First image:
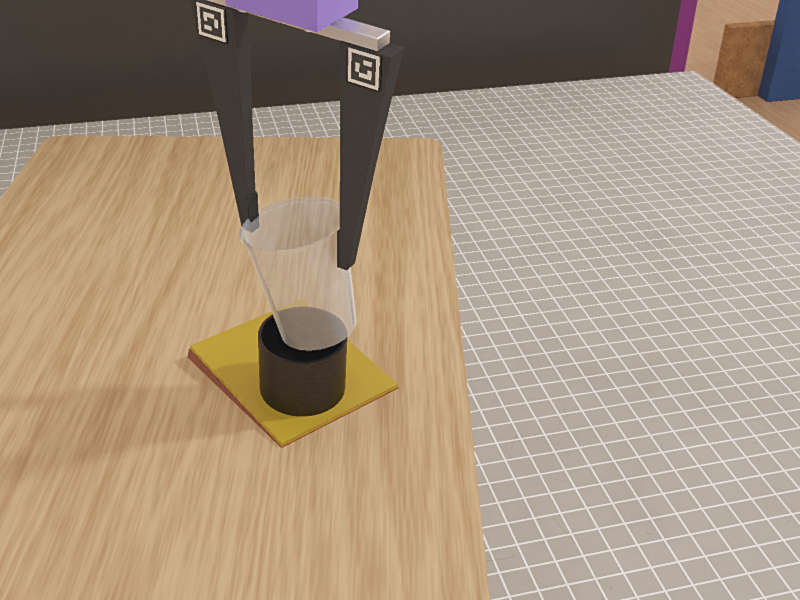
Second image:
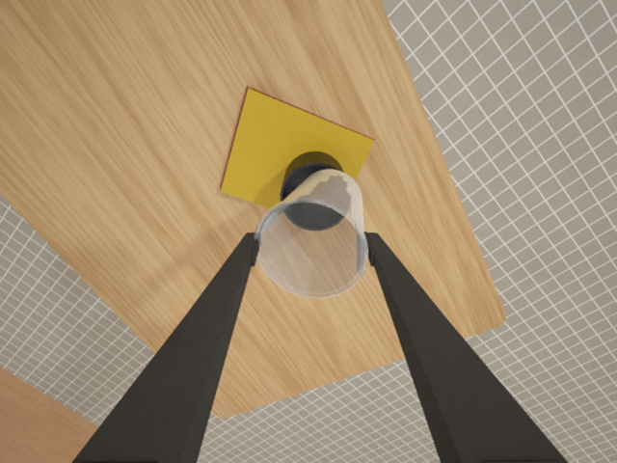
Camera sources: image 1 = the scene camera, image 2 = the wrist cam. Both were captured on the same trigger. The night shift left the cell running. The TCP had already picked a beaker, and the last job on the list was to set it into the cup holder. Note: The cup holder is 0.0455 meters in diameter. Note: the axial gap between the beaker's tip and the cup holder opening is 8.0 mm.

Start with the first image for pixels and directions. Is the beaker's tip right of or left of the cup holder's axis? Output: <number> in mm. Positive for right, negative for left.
8.7

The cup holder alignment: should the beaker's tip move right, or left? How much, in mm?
Left, 8.7 mm

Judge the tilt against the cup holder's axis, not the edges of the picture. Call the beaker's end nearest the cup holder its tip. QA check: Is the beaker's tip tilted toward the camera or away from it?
The tip is tilted 4.6° toward the camera.

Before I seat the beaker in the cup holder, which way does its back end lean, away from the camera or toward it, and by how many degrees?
Away from the camera, by 4.6 degrees.

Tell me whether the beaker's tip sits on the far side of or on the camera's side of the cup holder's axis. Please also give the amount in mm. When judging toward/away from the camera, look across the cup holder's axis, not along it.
Camera's side, 3.5 mm

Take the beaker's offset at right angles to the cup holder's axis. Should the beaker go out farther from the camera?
Yes

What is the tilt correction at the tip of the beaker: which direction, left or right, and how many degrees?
Left, 12.2°

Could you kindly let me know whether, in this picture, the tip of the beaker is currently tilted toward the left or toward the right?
The tip is tilted toward the right.
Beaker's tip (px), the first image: (318, 326)
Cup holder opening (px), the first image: (302, 334)
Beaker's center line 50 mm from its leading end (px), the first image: (299, 248)
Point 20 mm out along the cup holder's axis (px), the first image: (303, 305)
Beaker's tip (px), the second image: (330, 200)
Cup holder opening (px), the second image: (315, 198)
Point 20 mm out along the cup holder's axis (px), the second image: (316, 209)
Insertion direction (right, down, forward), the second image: [0.00, -0.43, 0.90]
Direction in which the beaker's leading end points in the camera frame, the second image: [0.22, -0.47, 0.86]
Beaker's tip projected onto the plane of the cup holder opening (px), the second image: (329, 196)
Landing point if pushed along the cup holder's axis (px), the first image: (318, 338)

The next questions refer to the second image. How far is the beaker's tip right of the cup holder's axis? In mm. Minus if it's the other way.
9.4

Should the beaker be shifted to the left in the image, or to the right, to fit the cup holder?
It should be shifted to the left.
